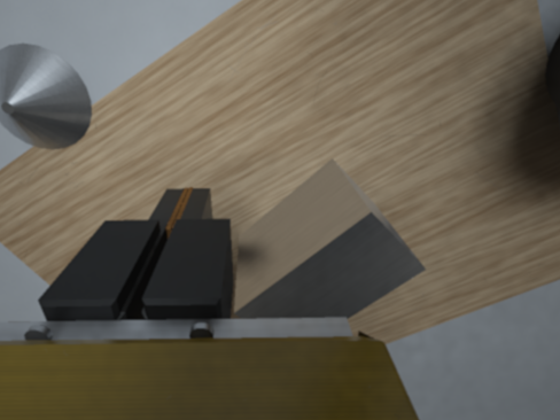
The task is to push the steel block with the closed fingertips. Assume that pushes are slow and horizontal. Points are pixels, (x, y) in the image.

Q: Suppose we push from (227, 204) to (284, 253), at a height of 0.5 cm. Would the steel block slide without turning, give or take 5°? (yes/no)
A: no
